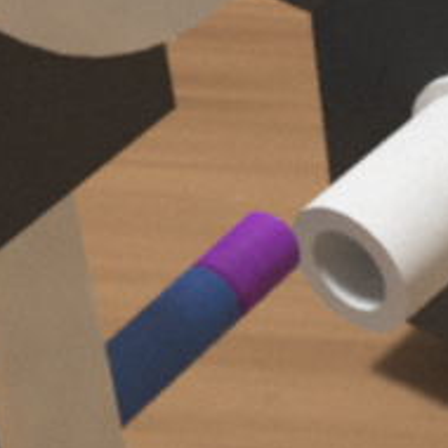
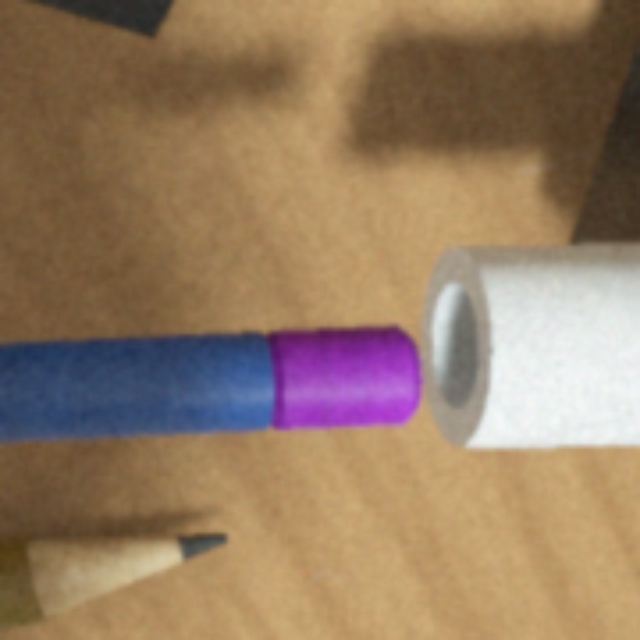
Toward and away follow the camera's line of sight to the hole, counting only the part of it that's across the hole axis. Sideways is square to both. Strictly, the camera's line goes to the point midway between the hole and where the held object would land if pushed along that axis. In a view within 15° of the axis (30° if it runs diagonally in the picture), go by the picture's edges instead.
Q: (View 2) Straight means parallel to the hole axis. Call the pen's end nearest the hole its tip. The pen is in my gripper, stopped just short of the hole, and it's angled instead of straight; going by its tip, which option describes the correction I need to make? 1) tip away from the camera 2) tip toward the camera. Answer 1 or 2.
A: 1
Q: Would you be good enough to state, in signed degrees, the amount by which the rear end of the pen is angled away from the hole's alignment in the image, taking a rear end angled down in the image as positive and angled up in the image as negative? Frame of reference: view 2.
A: +2°
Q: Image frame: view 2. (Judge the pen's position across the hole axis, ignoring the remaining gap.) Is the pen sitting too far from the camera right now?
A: No
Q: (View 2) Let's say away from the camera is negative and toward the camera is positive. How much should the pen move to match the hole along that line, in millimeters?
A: -9.4 mm
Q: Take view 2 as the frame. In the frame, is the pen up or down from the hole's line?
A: It's down from the line in the frame.
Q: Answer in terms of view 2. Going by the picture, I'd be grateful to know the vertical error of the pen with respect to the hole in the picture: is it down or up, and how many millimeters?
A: Down, 2.5 mm
